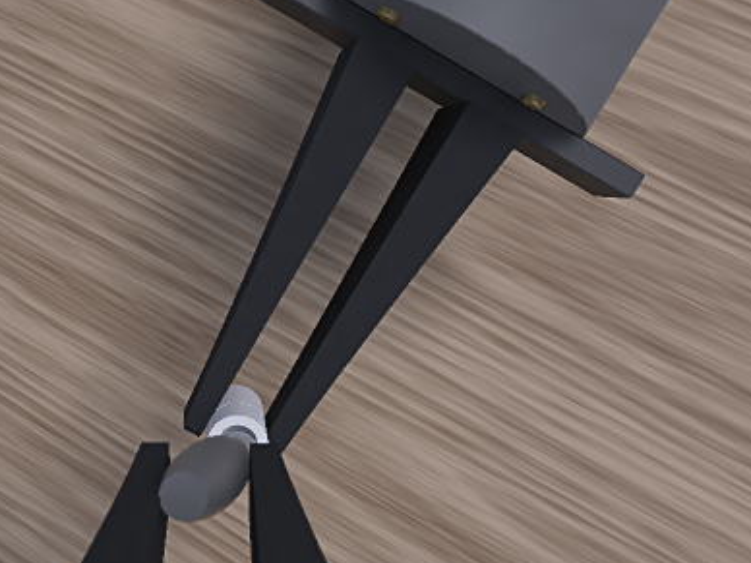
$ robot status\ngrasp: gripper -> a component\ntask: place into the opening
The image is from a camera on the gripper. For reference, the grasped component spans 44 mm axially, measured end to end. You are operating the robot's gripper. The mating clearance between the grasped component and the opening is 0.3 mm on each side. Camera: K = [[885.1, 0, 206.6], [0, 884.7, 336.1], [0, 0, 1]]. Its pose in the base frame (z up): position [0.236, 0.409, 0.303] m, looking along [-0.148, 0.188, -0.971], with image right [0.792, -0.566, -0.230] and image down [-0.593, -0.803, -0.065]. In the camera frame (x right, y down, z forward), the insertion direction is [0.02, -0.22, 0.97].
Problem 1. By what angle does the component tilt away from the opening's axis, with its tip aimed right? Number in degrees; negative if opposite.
12
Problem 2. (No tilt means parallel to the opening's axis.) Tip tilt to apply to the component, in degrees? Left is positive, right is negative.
+12°
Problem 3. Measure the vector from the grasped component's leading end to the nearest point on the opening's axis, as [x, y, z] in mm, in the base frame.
[-2.5, -3.1, -1.2]
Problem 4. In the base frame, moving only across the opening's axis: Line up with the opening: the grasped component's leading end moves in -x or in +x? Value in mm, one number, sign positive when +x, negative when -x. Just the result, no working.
-2.5
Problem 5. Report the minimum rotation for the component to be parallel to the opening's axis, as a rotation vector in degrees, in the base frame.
[16, 3, 1]
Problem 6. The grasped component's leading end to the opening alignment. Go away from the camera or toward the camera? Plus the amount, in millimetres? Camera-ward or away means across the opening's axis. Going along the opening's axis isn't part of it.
Away, 4.2 mm
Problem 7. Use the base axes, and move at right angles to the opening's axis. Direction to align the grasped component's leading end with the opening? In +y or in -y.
-y
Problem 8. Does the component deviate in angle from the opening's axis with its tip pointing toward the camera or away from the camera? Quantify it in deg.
Away, 12°
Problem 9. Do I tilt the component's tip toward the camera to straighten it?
Yes.
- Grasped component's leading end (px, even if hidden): (238, 450)
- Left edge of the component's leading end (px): (220, 451)
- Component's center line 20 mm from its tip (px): (217, 468)
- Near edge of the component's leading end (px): (238, 431)
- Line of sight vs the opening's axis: 20°
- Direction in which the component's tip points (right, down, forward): [0.23, -0.03, 0.97]
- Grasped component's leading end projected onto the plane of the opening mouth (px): (237, 425)
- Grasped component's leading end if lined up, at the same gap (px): (239, 470)
